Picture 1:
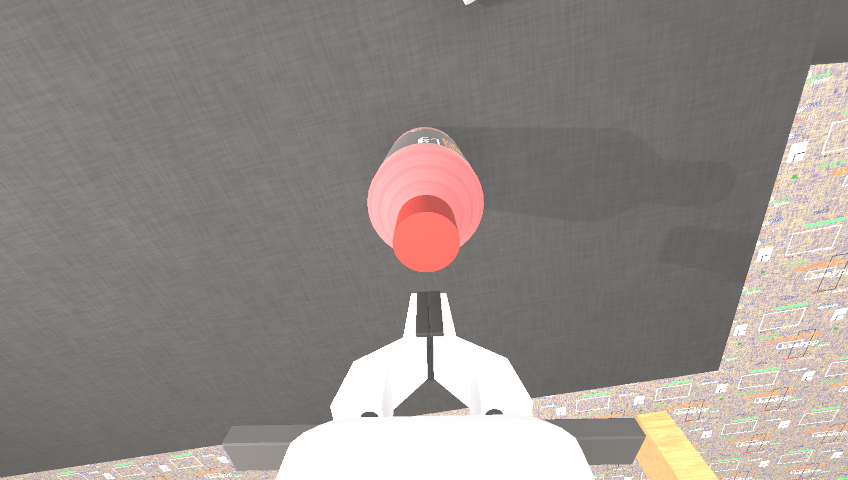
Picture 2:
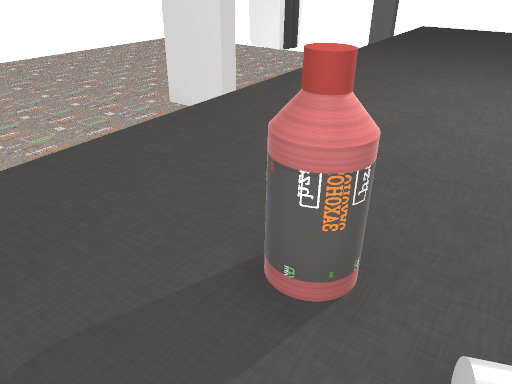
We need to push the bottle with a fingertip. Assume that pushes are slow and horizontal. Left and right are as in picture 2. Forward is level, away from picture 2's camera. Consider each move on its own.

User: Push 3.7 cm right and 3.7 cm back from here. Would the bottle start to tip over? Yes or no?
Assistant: Yes

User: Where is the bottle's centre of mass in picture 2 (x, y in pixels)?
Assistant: [317, 192]

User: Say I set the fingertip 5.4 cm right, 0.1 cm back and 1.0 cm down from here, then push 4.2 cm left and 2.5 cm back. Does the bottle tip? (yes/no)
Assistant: yes

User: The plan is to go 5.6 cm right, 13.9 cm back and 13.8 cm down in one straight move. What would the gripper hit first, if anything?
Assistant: The bottle
